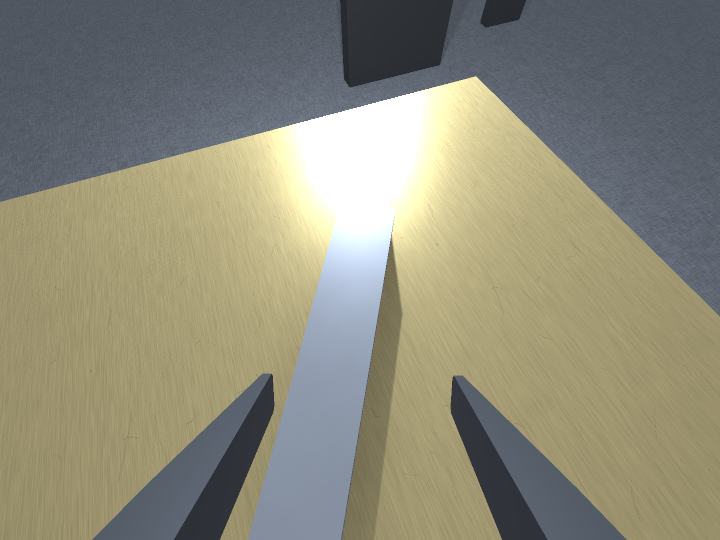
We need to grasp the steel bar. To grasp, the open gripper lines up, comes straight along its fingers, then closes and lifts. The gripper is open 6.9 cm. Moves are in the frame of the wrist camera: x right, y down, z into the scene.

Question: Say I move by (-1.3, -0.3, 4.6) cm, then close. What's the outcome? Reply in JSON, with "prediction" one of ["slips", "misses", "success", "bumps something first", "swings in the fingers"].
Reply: {"prediction": "misses"}

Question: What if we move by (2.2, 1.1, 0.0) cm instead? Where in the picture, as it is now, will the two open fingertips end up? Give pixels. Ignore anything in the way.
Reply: (329, 419) and (507, 421)

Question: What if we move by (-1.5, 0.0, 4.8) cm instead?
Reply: (269, 357) and (397, 358)

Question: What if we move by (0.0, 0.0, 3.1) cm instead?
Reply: (290, 367) and (433, 368)

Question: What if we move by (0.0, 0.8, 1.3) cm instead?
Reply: (282, 396) and (442, 398)
